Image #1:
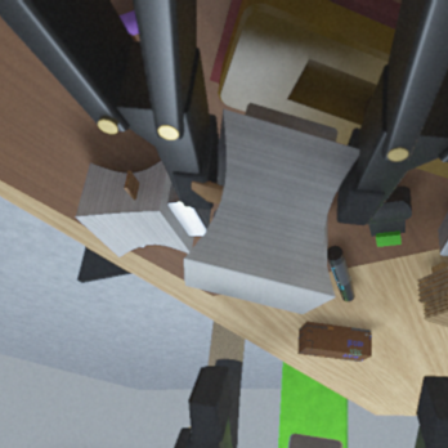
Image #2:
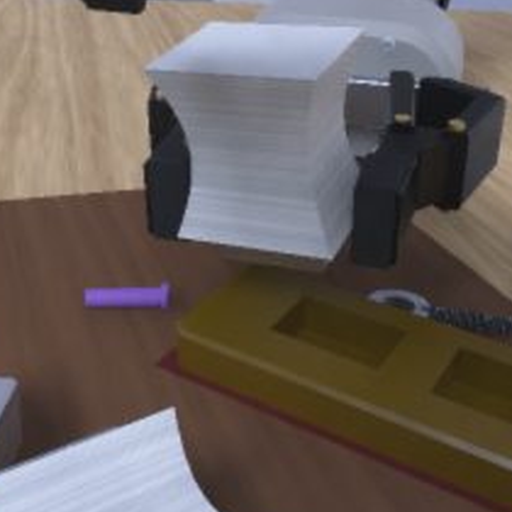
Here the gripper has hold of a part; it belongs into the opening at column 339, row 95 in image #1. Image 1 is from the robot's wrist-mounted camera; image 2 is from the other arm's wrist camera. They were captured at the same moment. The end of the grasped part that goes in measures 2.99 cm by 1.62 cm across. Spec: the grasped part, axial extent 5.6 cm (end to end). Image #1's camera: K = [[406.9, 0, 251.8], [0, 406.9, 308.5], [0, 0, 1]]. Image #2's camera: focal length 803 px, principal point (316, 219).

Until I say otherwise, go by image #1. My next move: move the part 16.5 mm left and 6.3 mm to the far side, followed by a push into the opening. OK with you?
Not yet. That move goes the wrong way. Tilt the part's tail end 6° right and 4° to the near side, pivoting on its leading end. Twist it 8° clockwise, as seen from its tail end. Move the part 16.5 mm right and 6.3 mm to the far side. Then slide it straight in.
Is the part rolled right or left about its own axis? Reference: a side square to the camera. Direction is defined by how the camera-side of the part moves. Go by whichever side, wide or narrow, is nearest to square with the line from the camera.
right
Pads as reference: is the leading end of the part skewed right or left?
right
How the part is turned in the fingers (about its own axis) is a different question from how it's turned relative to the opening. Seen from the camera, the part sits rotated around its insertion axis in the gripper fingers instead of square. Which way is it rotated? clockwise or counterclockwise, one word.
clockwise
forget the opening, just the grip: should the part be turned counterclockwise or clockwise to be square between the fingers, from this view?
counterclockwise
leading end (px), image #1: (288, 129)
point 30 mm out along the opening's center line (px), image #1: (334, 168)
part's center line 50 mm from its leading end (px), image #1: (256, 270)
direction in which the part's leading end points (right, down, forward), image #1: [0.21, -0.96, 0.19]
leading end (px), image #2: (283, 249)
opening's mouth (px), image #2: (338, 330)
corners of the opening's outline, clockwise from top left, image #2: (269, 329), (304, 295), (408, 331), (377, 370)
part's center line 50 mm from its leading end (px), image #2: (260, 74)
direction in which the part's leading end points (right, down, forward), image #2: [0.09, 0.85, 0.52]
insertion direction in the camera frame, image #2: [-0.03, 0.88, 0.48]
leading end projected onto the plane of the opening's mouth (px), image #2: (282, 311)
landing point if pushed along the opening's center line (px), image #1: (293, 80)
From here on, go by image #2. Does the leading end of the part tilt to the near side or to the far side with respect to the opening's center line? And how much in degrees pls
far side, 3°
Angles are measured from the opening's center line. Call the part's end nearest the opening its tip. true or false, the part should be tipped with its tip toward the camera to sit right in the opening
true
